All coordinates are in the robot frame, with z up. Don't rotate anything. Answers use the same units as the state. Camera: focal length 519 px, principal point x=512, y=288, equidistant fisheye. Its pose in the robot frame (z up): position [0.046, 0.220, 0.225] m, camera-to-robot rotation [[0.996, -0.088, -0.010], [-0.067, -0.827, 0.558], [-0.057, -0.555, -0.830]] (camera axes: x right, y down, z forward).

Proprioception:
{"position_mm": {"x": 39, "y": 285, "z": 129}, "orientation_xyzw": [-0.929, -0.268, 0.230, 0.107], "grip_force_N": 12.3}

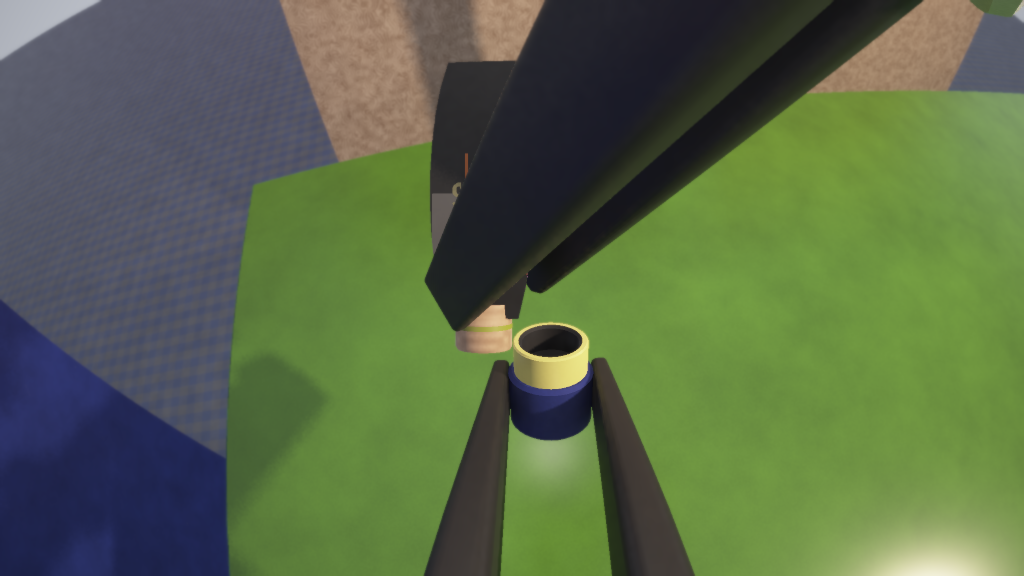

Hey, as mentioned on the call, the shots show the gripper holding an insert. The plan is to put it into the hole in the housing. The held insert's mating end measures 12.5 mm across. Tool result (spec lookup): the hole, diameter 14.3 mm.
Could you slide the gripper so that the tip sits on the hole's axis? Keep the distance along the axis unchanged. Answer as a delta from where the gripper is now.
{"x": 16, "y": 9, "z": -6}
